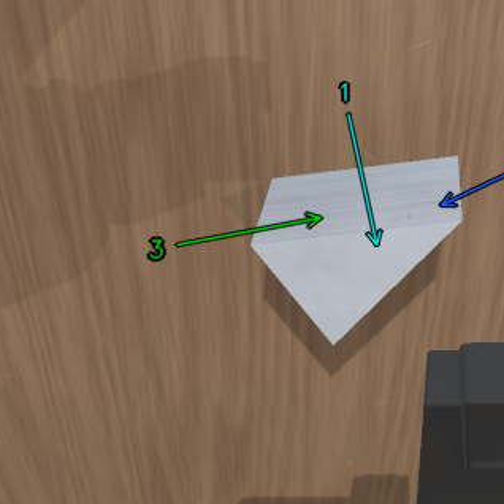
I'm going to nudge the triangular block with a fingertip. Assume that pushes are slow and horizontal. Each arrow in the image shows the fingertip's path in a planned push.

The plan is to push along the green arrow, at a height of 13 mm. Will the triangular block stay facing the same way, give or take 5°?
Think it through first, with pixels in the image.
The push goes from (177, 244) to (320, 217).
In the image, it goes mostly right.
The center of mass is at (352, 236). Projected to the push's height, it's at (354, 224).
The push's line passes above the center of mass.
Pushing right, above the center of mass, turns it clockwise.
Answer: No
